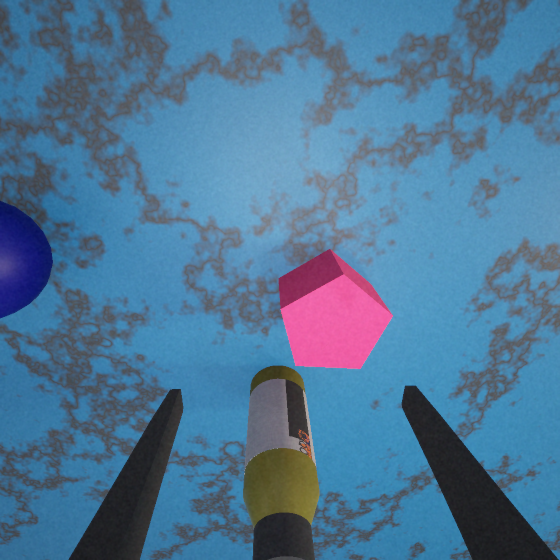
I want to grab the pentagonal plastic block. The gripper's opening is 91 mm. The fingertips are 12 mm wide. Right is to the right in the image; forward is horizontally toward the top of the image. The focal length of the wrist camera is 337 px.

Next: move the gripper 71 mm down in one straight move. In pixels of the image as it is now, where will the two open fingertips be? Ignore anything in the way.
[210, 313] and [360, 312]

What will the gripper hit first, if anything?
The pentagonal plastic block

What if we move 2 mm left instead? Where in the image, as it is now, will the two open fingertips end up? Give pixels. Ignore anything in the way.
[177, 398] and [398, 394]

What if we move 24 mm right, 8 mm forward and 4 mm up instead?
[239, 387] and [468, 383]
